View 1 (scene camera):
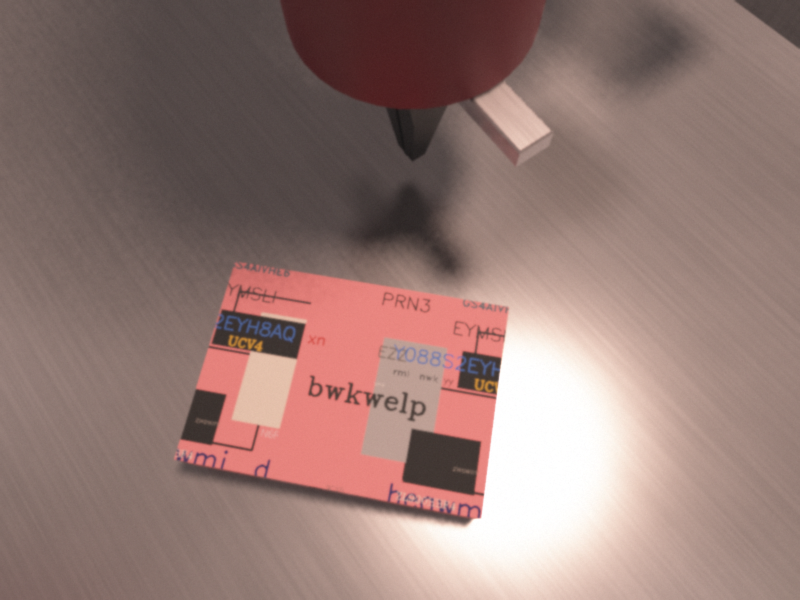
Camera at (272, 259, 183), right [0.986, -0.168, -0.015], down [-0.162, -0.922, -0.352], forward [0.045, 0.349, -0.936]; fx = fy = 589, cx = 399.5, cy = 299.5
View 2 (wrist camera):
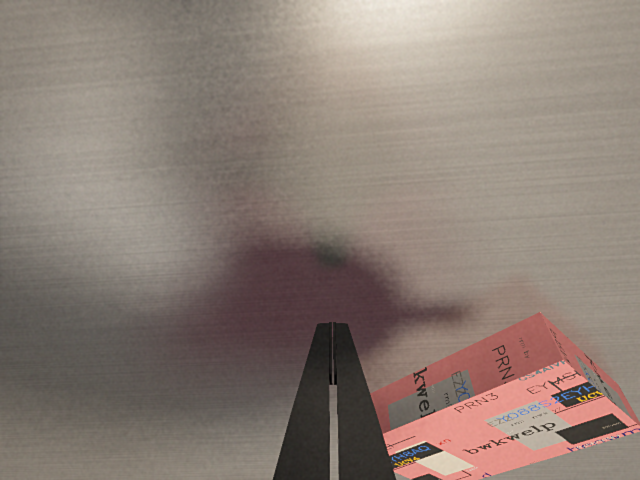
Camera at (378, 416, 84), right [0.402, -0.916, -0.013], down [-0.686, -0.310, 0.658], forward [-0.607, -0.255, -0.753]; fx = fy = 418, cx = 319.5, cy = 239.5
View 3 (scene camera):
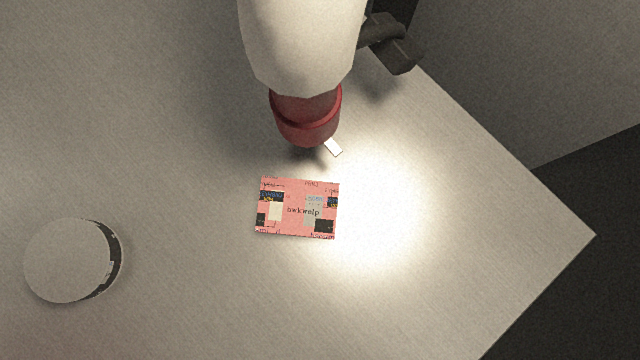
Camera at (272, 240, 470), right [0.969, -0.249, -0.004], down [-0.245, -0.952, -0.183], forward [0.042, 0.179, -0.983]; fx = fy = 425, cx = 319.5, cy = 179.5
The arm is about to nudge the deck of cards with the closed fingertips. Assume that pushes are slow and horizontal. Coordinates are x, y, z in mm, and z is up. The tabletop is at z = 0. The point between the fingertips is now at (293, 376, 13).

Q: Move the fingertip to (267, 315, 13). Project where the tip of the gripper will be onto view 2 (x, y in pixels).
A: (458, 413)

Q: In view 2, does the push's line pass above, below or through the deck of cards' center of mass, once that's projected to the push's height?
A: Through it

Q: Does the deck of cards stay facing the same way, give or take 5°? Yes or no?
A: Yes

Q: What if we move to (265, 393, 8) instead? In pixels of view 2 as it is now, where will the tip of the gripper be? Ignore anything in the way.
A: (243, 351)

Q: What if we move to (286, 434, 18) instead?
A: (101, 297)

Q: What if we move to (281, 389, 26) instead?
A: (267, 379)

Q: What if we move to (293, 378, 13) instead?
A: (326, 325)

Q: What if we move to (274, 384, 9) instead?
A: (281, 344)
